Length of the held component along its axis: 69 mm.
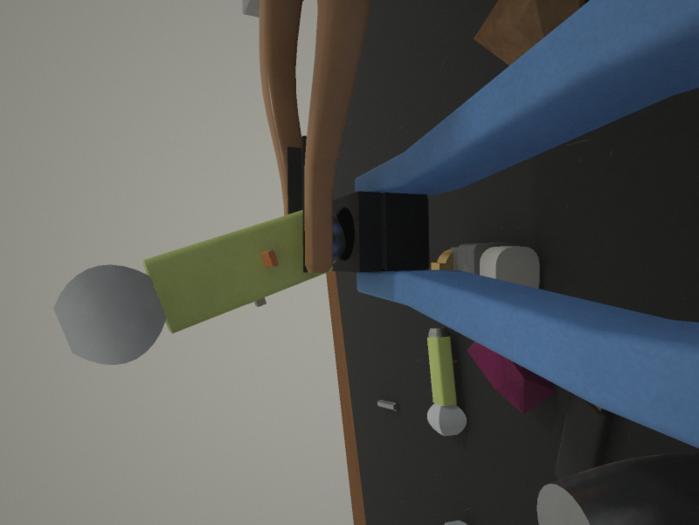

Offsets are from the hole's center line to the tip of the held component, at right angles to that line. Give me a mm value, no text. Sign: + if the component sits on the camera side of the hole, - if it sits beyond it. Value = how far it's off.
3.5

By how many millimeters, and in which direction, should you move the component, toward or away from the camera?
3.5 mm away from the camera

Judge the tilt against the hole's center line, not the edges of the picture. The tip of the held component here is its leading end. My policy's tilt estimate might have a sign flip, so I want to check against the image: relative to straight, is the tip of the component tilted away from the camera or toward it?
The tip is tilted away from the camera.

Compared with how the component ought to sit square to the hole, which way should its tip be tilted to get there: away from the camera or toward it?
Toward it

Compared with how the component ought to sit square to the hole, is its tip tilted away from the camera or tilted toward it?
Away from the camera

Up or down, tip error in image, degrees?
Up 18°
